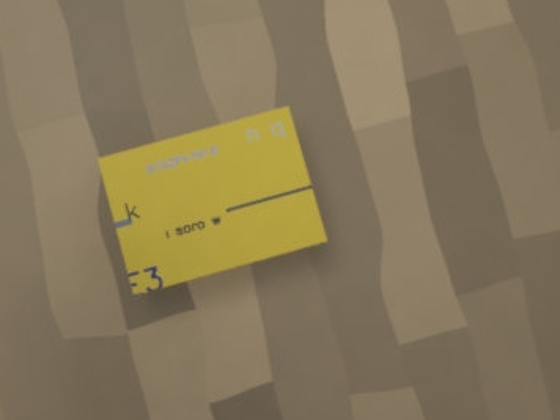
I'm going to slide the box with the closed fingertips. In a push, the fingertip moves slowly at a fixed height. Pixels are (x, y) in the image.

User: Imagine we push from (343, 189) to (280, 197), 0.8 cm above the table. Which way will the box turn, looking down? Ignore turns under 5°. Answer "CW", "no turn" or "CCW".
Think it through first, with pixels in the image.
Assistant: In the image, it goes mostly left.
The center of mass is at (214, 202).
The push's line passes through the center of mass.
Pushing left, through the center of mass, slides it with almost no turn.
Answer: no turn
